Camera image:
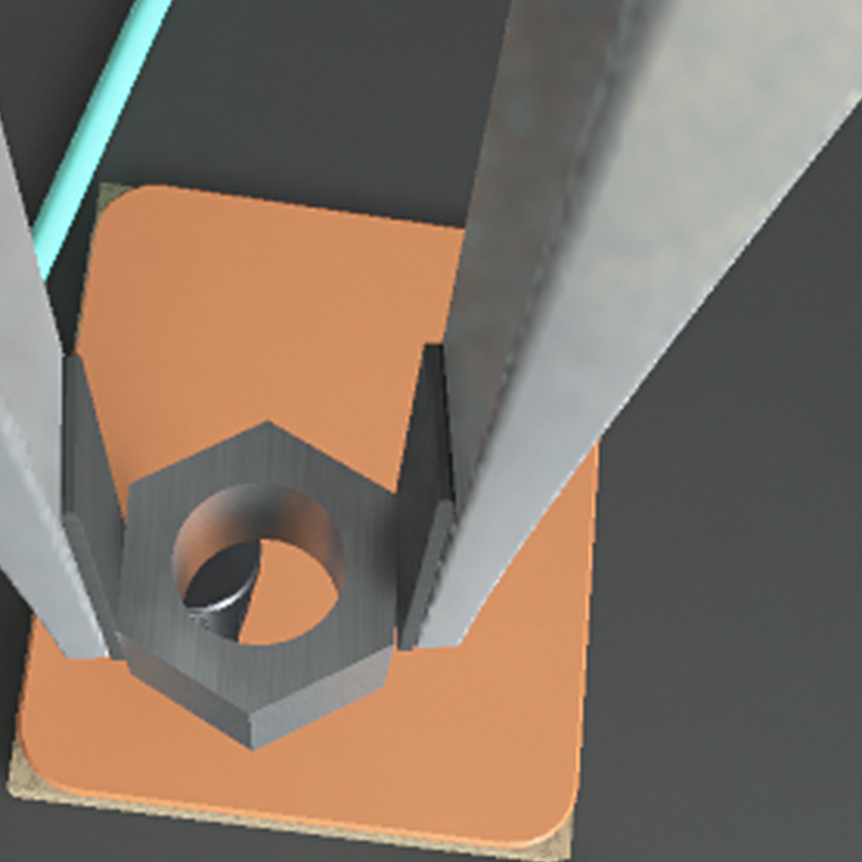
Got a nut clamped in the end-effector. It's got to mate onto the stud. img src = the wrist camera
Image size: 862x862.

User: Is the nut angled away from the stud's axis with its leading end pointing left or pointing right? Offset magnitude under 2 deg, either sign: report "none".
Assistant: Right
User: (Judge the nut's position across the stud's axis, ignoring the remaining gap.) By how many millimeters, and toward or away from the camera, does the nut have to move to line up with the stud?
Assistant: 9.5 mm away from the camera.
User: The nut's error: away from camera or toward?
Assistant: Toward the camera.
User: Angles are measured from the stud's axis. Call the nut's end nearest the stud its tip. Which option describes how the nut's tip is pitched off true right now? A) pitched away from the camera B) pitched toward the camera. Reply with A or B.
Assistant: B
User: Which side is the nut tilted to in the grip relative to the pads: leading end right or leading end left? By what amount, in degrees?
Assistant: 0 deg
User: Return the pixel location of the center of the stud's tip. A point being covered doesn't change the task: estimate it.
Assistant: [194, 546]
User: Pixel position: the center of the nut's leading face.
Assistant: [260, 612]
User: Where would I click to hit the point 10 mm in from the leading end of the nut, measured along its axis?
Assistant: [259, 576]
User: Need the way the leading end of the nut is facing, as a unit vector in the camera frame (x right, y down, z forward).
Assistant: [0.03, 0.30, 0.95]
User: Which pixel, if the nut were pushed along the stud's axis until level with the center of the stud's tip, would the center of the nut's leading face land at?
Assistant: [250, 642]
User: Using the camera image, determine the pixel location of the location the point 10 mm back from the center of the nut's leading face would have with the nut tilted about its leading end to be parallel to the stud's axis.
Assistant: [270, 585]
